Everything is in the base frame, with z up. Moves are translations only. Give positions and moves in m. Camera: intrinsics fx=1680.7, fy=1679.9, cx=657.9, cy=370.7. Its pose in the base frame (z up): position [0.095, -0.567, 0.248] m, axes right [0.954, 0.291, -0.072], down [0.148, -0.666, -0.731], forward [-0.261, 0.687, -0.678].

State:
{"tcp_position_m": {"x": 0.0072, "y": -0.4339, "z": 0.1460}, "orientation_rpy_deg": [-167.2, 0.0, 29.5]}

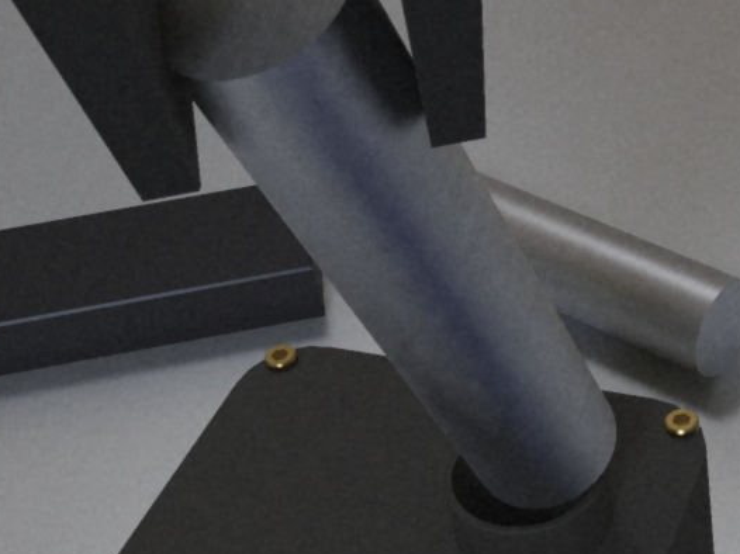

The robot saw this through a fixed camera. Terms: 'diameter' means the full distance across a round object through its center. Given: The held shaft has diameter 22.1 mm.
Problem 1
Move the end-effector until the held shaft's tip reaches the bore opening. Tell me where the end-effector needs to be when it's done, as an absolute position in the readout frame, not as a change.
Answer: {"x": 0.0036, "y": -0.4352, "z": 0.1401}

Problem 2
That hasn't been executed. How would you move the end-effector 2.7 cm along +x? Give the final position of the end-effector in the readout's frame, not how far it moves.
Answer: {"x": 0.0342, "y": -0.4339, "z": 0.1460}
